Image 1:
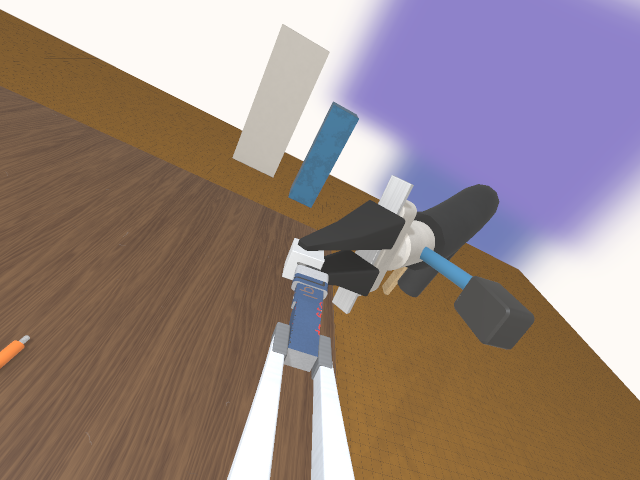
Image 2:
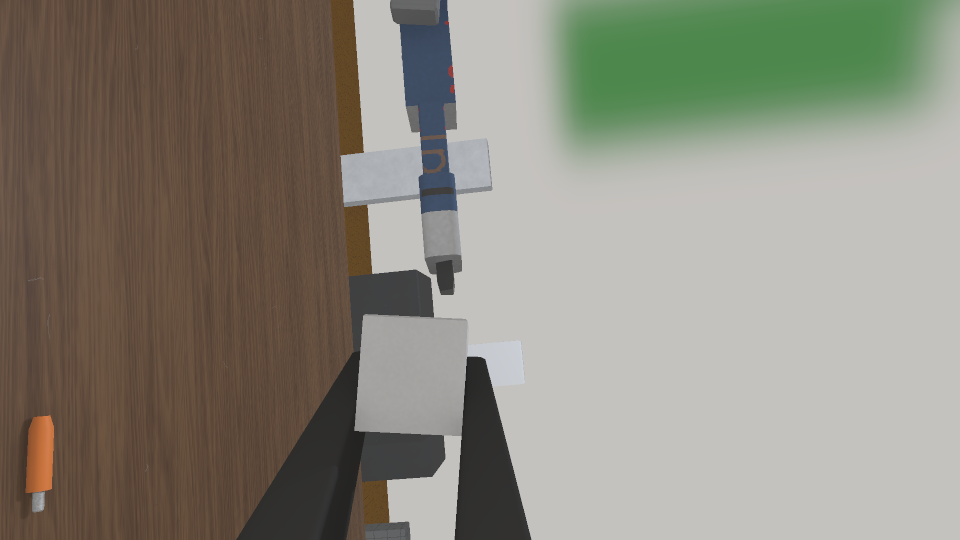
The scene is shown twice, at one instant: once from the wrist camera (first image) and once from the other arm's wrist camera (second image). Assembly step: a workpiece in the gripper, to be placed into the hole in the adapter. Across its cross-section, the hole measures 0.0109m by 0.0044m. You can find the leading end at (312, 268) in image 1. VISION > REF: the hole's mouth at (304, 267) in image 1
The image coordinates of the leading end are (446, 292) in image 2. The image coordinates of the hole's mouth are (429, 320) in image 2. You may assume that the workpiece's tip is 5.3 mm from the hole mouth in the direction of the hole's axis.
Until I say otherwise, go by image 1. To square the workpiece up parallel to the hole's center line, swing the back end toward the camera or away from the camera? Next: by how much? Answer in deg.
toward, 7.0 degrees

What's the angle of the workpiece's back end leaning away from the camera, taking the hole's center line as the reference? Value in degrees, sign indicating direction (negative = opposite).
7.0

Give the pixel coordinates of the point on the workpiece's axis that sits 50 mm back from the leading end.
(303, 330)

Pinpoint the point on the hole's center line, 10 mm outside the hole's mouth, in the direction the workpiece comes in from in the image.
(304, 275)

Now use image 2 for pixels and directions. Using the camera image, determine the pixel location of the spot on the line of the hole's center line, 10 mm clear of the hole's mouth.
(432, 270)

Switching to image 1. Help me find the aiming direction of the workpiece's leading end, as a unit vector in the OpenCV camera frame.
[0.06, -0.48, 0.88]

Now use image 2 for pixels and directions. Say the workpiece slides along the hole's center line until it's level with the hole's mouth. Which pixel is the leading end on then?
(445, 319)

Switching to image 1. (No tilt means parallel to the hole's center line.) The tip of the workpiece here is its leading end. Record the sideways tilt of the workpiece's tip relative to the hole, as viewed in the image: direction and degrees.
Right, 3.7°

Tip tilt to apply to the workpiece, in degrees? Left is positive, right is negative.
+3.7°

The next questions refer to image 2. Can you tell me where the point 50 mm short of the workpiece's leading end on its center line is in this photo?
(427, 53)

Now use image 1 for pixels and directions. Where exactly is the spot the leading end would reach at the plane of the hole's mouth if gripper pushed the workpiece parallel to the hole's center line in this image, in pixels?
(312, 264)

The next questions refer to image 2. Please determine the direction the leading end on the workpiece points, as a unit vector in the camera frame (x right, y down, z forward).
[0.09, 0.98, -0.17]

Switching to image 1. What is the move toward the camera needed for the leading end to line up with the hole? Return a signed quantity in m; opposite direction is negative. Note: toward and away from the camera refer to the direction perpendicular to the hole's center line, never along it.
-0.002

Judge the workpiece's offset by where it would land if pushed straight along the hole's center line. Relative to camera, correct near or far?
Far

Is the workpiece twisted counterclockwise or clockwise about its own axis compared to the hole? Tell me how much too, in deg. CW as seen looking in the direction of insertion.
counterclockwise, 0.9 degrees

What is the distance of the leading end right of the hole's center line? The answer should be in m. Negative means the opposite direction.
0.005

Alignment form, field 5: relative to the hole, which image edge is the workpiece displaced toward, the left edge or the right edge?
Right edge

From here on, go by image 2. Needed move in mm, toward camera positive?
-4 mm

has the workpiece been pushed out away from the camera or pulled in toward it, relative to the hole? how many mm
pulled in toward the camera, 4 mm
